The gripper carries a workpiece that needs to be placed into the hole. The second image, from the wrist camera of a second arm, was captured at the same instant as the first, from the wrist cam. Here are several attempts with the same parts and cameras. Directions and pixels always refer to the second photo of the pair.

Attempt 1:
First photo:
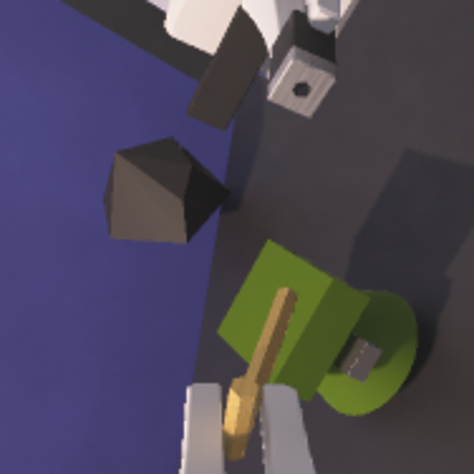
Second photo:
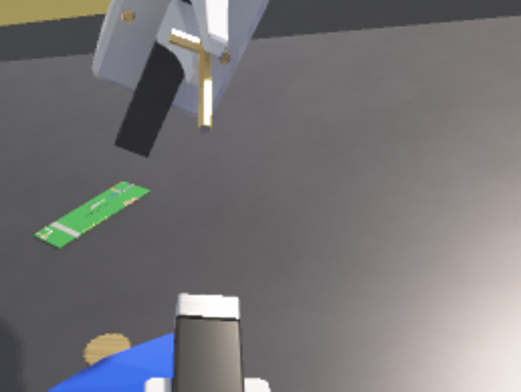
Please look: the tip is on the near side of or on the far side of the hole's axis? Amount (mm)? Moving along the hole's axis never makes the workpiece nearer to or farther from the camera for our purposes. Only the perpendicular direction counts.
Near side, 2 mm
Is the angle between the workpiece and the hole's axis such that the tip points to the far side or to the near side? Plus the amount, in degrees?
Far side, 14°
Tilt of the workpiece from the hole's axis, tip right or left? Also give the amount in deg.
Left, 1°
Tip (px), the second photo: [204, 129]
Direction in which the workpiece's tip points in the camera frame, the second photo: [-0.07, 0.87, -0.49]

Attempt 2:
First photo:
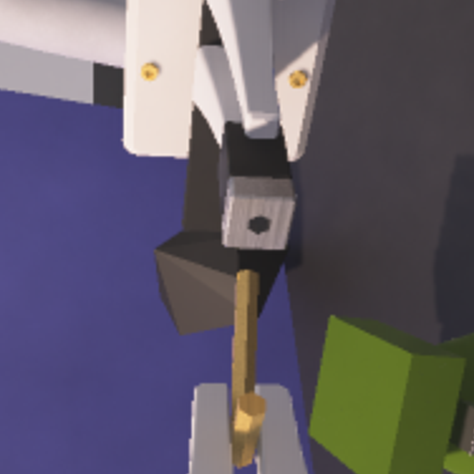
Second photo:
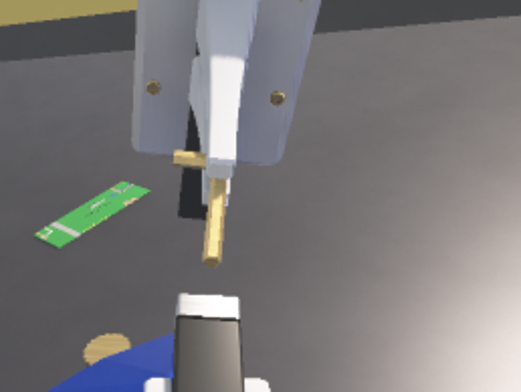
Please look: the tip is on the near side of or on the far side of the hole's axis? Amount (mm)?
Near side, 3 mm
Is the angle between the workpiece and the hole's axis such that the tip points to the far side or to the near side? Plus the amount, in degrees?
Far side, 5°
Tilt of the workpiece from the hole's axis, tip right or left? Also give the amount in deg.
Left, 4°
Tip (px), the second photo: [211, 262]
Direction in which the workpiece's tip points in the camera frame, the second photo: [-0.15, 0.78, -0.61]
